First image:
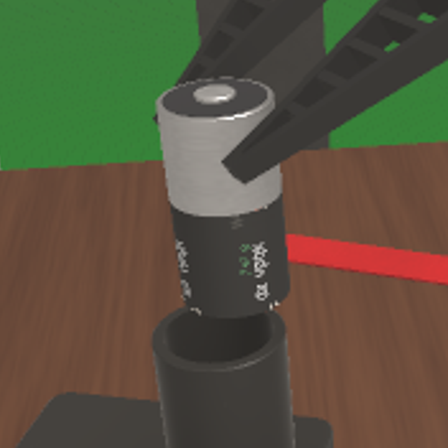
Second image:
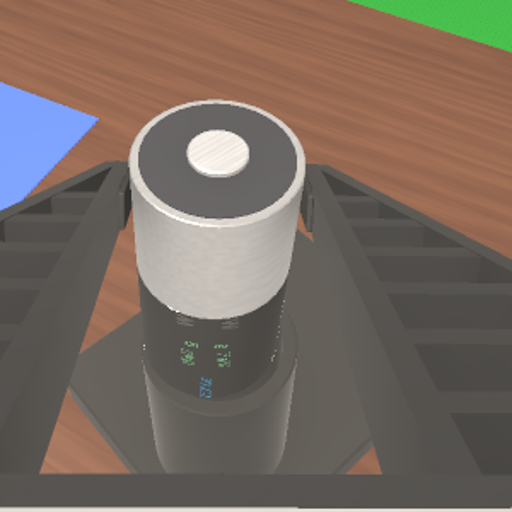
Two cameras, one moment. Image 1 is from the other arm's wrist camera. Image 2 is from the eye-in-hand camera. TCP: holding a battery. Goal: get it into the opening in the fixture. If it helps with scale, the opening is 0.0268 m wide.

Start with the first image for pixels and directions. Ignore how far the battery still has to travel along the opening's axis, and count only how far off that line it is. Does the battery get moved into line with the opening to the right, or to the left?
left

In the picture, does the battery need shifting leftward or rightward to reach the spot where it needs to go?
It needs shifting leftward.

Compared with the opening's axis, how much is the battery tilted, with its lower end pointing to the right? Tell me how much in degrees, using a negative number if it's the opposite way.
1

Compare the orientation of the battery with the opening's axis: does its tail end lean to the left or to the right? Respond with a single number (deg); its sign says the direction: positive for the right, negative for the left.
-1

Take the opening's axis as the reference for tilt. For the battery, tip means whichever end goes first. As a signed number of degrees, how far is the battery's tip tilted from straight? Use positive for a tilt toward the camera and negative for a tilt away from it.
+2°

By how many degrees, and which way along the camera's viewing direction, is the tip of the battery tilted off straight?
2° toward the camera
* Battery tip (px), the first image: [237, 291]
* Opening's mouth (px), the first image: [218, 332]
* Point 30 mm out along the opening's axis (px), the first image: [207, 224]
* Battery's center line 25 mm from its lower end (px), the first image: [226, 198]
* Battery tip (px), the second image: [210, 335]
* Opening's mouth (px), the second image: [219, 340]
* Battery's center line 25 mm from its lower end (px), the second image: [213, 258]
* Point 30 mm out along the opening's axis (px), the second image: [219, 253]
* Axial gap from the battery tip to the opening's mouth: 10.5 mm
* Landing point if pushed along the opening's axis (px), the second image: [210, 362]
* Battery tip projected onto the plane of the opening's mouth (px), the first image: [240, 328]

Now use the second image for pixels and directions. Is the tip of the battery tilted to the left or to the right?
The tip is tilted to the left.

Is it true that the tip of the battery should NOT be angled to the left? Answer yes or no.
yes
